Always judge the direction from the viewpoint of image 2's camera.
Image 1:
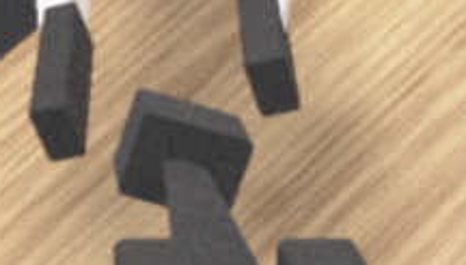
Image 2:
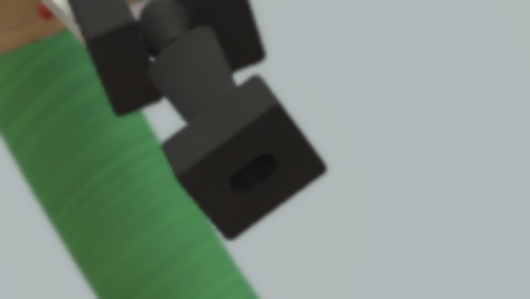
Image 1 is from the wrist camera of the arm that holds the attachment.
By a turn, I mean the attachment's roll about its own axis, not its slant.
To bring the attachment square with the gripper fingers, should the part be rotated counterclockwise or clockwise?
Clockwise
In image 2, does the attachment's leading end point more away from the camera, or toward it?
Toward
